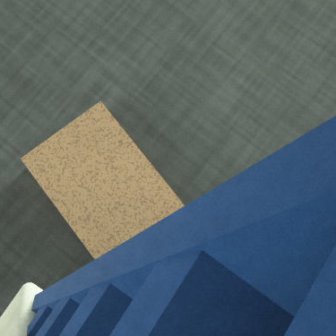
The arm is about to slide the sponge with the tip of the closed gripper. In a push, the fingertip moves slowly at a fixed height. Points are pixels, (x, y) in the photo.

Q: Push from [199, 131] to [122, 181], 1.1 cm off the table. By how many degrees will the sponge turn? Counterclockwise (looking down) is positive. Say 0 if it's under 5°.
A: 0
